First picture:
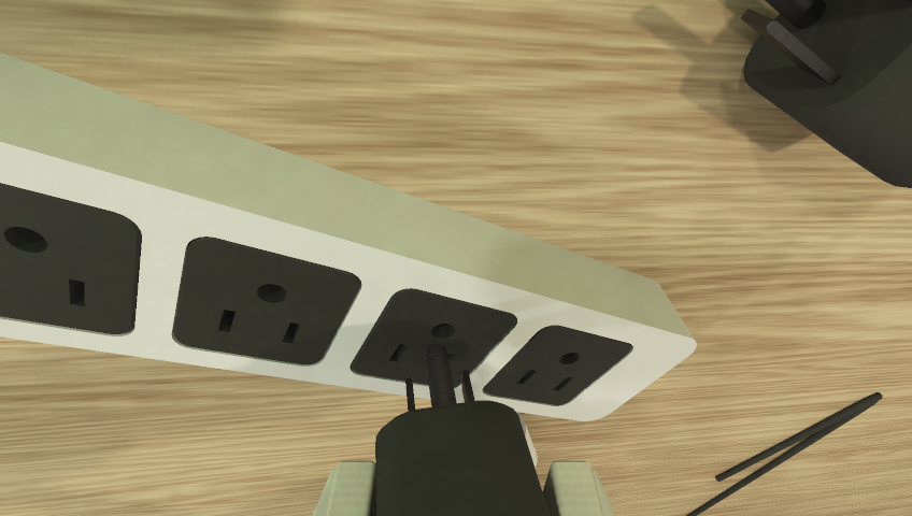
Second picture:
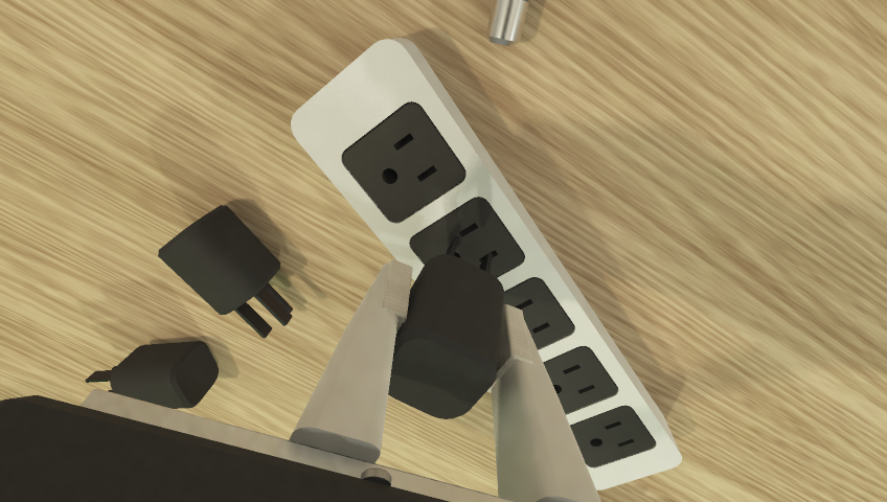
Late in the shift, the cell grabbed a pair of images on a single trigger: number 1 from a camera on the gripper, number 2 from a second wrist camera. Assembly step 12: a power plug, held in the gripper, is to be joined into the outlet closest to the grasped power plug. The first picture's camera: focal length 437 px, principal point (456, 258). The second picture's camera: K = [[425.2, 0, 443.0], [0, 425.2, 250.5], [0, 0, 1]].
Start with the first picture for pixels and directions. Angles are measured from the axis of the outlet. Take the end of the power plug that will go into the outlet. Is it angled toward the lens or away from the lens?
Away from the lens

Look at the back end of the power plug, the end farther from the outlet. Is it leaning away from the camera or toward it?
Toward it

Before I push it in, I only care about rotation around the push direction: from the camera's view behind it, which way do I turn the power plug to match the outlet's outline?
Clockwise

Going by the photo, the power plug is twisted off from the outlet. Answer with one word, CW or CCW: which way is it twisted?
CCW

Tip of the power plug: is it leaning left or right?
Left.

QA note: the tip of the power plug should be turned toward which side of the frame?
Right

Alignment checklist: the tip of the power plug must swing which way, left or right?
right

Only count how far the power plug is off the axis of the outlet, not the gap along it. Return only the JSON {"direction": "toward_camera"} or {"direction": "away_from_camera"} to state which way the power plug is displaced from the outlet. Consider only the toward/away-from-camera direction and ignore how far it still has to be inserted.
{"direction": "toward_camera"}

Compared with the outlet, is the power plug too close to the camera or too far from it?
Too close
